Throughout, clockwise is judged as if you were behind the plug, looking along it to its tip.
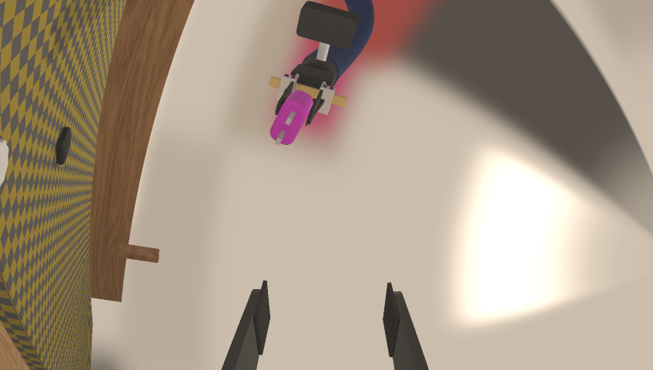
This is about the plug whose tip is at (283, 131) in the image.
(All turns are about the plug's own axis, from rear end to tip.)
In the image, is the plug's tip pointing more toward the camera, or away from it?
toward
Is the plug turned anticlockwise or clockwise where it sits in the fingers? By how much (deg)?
13° anticlockwise
